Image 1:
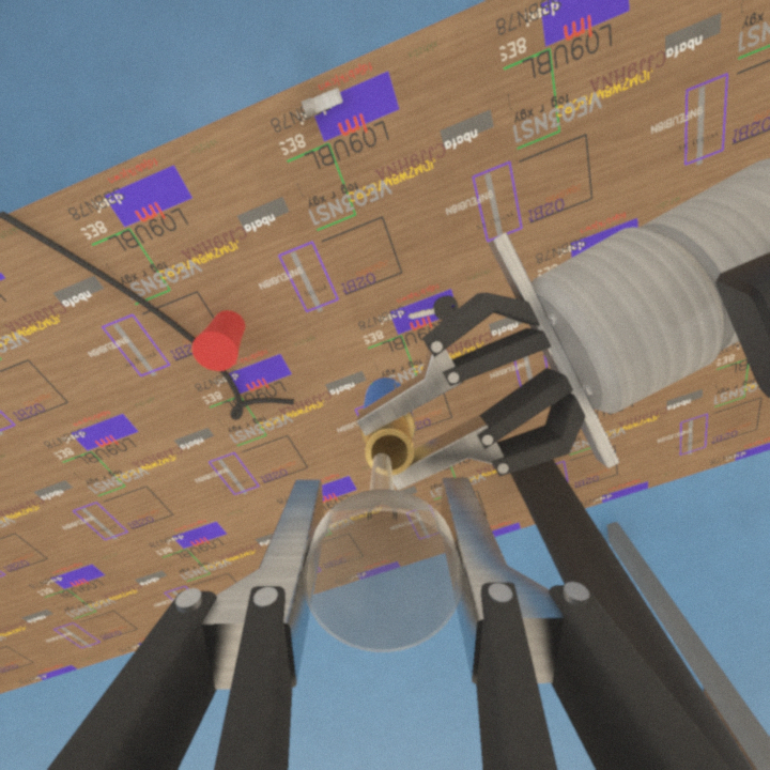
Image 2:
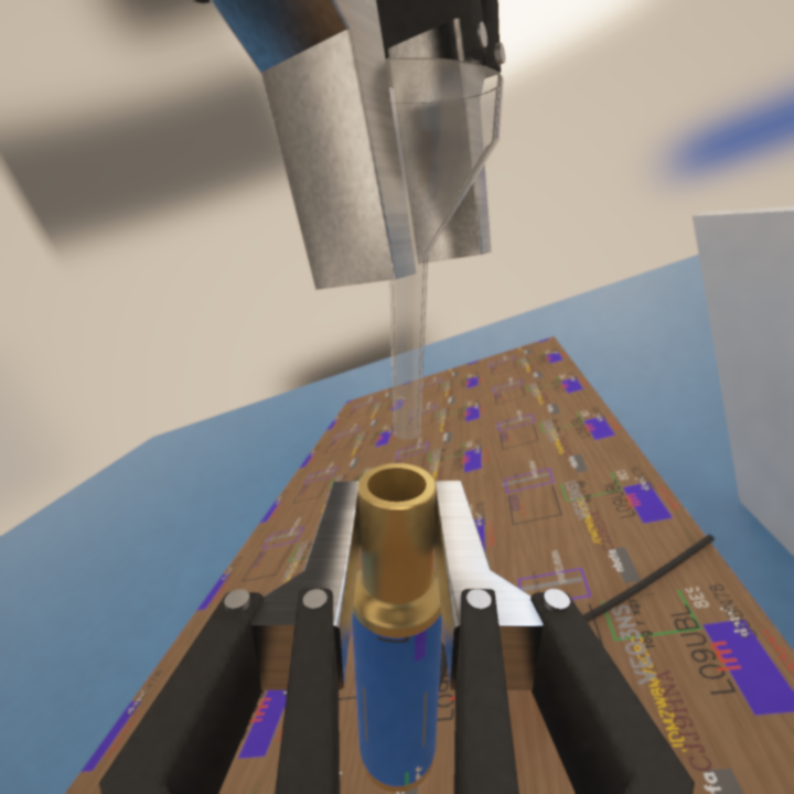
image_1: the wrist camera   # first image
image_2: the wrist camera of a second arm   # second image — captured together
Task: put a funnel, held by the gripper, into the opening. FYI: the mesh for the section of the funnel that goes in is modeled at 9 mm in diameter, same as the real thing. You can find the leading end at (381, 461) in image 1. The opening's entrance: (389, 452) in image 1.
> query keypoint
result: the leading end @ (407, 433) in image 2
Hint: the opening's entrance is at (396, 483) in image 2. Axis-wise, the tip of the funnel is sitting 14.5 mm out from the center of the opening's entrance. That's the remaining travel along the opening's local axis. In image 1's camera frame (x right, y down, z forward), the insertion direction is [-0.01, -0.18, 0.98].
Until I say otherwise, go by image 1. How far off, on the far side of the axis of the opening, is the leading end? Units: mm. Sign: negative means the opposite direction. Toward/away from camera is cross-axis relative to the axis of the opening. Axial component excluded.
-1
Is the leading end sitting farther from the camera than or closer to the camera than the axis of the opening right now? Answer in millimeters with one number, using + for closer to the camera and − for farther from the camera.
1
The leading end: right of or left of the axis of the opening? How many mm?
3 mm left
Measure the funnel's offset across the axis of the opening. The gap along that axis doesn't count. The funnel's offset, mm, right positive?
-3 mm
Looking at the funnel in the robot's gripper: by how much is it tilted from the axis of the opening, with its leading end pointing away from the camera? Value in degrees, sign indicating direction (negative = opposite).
0
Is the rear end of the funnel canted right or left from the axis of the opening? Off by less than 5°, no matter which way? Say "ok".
ok
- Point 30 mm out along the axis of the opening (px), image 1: (391, 479)
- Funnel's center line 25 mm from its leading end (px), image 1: (382, 487)
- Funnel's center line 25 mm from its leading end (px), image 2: (407, 342)
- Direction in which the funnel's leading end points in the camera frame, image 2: [0.00, 0.92, 0.40]
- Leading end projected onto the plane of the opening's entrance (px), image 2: (406, 478)
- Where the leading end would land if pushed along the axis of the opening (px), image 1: (381, 450)
